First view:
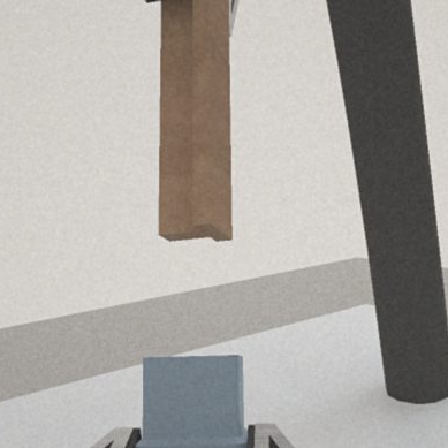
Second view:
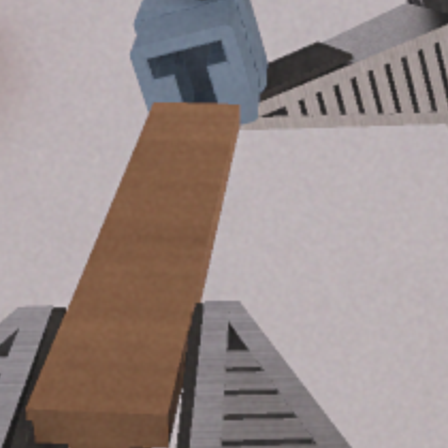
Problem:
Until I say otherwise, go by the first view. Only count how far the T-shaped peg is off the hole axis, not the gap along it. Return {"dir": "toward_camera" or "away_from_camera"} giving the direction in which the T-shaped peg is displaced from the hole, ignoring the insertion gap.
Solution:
{"dir": "toward_camera"}

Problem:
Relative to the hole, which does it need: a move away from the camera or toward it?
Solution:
away

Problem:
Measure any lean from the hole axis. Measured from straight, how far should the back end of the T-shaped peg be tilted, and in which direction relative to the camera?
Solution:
3°, toward the camera
